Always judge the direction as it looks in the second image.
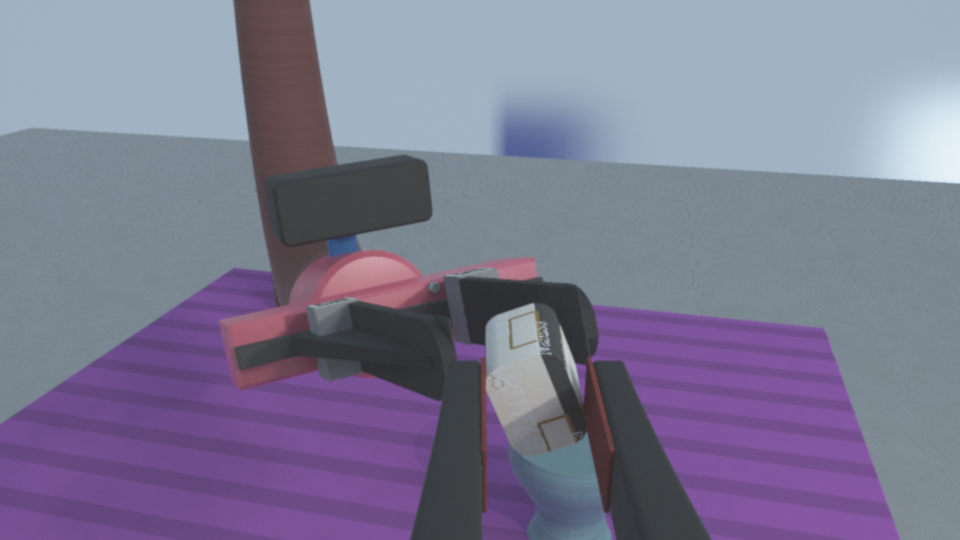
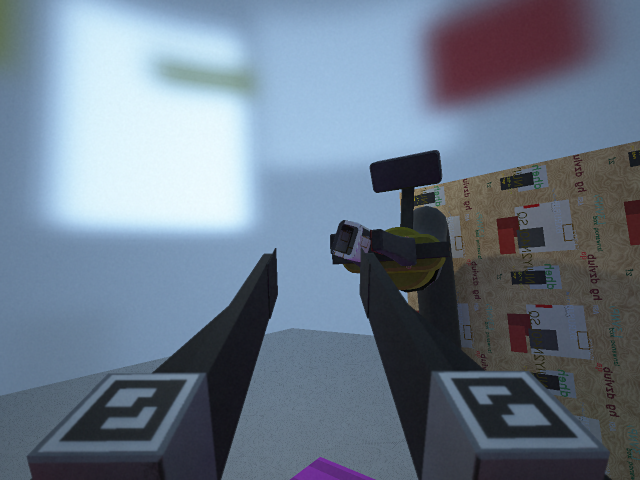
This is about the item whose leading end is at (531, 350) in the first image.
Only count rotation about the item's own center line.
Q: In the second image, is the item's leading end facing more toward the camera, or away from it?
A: toward
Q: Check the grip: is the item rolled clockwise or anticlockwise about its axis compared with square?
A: clockwise
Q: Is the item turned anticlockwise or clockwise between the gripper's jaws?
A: clockwise
